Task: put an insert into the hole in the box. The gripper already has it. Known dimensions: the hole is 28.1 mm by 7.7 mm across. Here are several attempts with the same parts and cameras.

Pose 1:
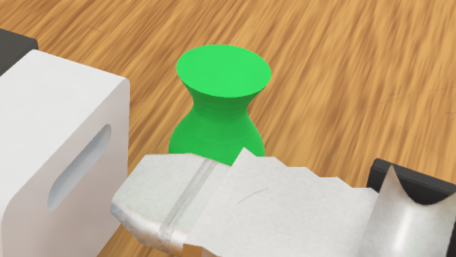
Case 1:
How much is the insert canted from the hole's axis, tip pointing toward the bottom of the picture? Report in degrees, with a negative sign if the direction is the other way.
0
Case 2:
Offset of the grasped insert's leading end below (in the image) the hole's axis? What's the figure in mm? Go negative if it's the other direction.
0.0
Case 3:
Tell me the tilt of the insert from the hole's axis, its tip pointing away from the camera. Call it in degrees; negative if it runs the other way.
0
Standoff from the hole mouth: 12.0 mm

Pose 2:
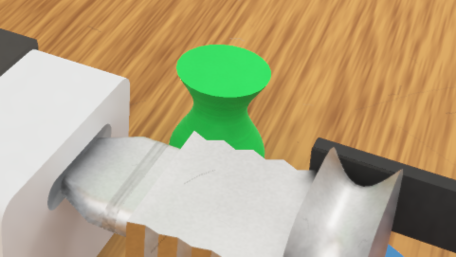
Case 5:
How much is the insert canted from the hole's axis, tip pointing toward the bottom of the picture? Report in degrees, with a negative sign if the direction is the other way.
0
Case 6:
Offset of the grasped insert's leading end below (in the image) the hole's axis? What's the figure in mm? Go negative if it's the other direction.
-0.1
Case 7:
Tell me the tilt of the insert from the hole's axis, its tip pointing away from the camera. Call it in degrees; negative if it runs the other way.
0
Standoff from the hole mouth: 0.2 mm
